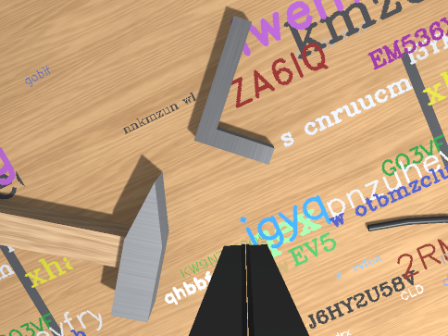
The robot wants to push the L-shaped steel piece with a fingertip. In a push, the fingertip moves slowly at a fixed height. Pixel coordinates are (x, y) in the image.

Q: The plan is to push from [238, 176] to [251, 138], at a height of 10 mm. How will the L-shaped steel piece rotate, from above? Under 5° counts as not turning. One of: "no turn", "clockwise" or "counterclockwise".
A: counterclockwise
